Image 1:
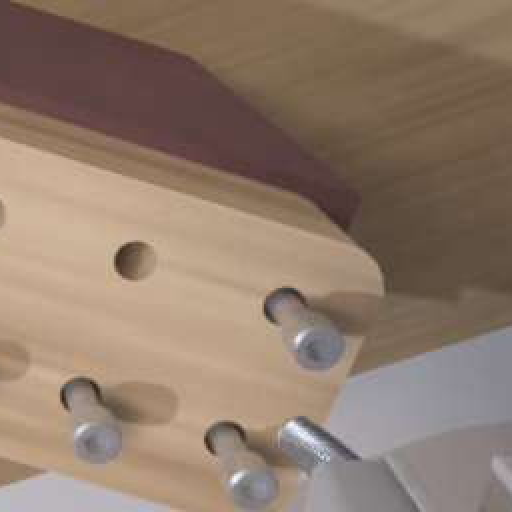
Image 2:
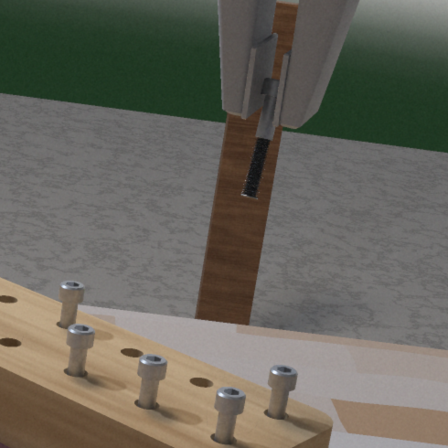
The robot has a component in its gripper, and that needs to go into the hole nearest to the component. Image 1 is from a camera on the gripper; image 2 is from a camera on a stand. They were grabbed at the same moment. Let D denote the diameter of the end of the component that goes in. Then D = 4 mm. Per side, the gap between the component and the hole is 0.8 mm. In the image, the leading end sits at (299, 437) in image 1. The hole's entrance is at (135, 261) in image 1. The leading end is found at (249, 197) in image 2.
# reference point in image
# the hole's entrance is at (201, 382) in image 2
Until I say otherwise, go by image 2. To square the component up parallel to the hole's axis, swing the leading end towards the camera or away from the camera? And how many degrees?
Away, 13 degrees
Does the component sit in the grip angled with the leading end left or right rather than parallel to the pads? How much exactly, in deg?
0 degrees
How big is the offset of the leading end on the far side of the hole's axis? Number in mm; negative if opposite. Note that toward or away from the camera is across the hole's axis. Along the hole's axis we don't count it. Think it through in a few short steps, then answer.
Image 2: leading end at (249, 197), hole at (201, 382)
Image 1: leading end at (299, 437), hole at (135, 261)
Let g be the gap along the axis, d the offset away from image 2's camera, and s the offset to the right in image 2
s ≈ 3.8 mm
In image 2 it looks 42.3 mm out along the axis: 0.92 g + 0.38 d = 42.3
In image 1 it looks 19.1 mm out along the axis: 0.48 g - 0.84 d + 0.24 s = 19.1
Solving: g = 44.4 mm, d = 3.7 mm
Answer: 3.7
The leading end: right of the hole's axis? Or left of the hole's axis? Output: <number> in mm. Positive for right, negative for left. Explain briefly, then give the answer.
Leading end at (249, 197), hole at (201, 382)
Gap along the axis ≈ 44.2 mm
Pushed straight in, it lands at (218, 379)
Its miss has a component of 16.5 px right
Scale that way ≈ 4.33 px/mm
Offset = 16.5 / 4.33 = 3.8 mm
Answer: 3.8
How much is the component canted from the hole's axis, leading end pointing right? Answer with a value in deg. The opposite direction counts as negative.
-5
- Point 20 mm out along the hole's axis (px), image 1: (181, 340)
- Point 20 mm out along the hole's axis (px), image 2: (214, 301)
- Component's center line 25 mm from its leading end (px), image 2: (276, 88)
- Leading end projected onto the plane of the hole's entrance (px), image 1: (159, 229)
